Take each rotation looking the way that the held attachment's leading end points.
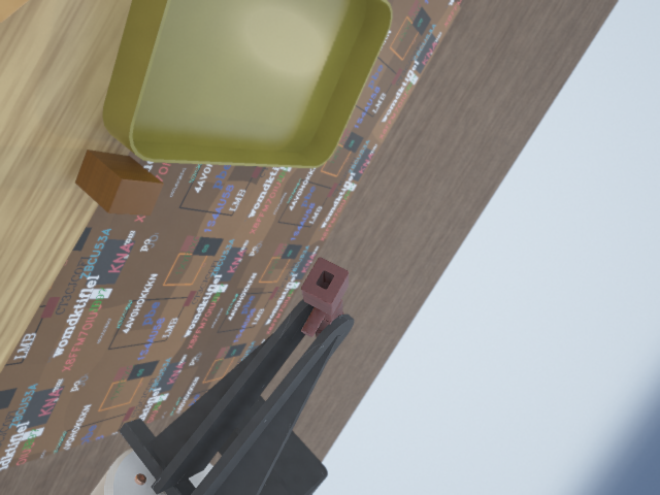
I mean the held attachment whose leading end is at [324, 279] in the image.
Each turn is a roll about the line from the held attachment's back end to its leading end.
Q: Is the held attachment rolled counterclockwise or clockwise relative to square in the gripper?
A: clockwise
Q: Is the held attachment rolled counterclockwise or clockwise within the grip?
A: clockwise
